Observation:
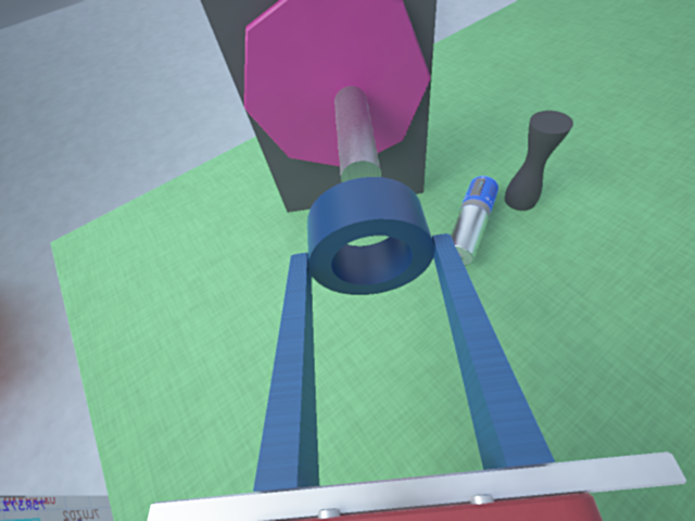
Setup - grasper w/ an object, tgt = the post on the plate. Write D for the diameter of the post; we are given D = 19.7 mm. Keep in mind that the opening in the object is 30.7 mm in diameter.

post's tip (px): (361, 177)
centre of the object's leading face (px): (364, 222)
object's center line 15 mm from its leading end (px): (369, 250)
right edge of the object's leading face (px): (421, 212)
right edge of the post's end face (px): (381, 174)
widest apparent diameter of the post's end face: 40 px
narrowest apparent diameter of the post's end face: 31 px
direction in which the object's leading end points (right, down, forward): [-0.11, -0.80, 0.59]
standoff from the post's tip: 34 mm
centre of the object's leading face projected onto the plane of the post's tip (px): (357, 168)
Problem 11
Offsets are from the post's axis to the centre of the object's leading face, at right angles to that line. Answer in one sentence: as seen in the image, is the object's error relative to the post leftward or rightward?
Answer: Its error is leftward.
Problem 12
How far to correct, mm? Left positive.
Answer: -1 mm
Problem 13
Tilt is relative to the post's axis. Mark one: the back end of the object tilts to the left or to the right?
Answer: right
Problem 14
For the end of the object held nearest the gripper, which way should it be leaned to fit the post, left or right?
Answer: left
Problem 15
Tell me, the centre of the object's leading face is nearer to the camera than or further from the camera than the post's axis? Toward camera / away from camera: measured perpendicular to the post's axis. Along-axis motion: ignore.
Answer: nearer
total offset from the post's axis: 6 mm
